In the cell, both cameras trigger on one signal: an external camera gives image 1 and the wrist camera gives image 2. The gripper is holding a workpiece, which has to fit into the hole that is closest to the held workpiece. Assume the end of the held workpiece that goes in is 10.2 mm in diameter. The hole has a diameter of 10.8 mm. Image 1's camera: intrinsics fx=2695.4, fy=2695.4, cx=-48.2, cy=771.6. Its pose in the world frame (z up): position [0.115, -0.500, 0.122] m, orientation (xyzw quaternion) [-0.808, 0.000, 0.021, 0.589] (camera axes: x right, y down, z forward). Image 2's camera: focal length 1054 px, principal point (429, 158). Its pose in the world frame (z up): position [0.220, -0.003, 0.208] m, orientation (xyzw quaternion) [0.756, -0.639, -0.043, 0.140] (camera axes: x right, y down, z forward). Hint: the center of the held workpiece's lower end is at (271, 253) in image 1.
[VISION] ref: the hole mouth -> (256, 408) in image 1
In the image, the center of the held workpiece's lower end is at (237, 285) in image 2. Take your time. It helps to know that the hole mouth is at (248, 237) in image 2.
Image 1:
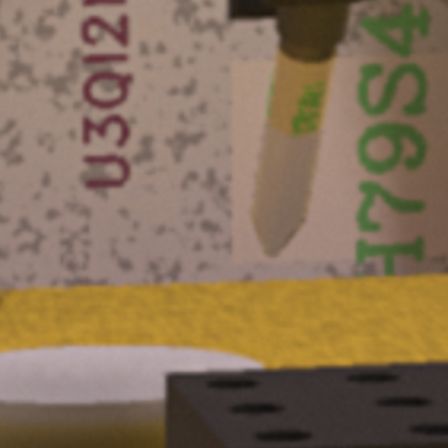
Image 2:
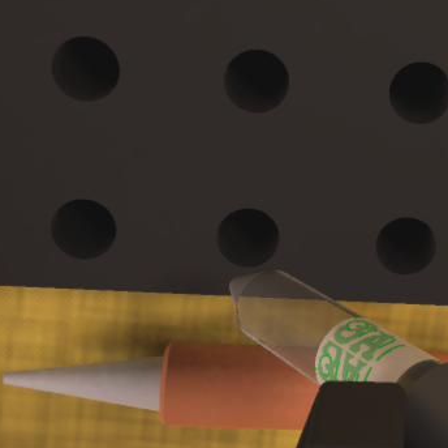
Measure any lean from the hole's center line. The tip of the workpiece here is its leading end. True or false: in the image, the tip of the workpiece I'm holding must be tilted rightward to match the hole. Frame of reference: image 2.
True
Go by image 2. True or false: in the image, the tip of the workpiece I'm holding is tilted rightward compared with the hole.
False
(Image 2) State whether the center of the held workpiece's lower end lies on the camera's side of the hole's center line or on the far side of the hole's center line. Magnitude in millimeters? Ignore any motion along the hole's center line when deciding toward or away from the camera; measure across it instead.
Camera's side, 3 mm
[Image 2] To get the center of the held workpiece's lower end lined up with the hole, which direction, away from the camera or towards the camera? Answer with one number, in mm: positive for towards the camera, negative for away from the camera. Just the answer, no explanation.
-3
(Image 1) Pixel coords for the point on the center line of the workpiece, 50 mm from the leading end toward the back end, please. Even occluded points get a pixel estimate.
(312, 16)
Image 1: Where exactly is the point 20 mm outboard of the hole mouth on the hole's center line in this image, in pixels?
(256, 300)
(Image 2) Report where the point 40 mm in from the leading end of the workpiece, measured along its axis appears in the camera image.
(399, 387)
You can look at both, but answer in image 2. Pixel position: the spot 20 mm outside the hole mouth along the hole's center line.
(241, 281)
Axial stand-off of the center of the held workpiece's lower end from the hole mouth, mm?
28 mm
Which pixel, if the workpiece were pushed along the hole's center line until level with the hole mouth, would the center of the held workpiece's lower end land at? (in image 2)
(247, 222)
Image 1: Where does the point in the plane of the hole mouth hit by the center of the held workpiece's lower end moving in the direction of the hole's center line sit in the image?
(270, 407)
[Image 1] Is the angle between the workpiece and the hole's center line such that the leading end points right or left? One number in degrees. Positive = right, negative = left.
-8
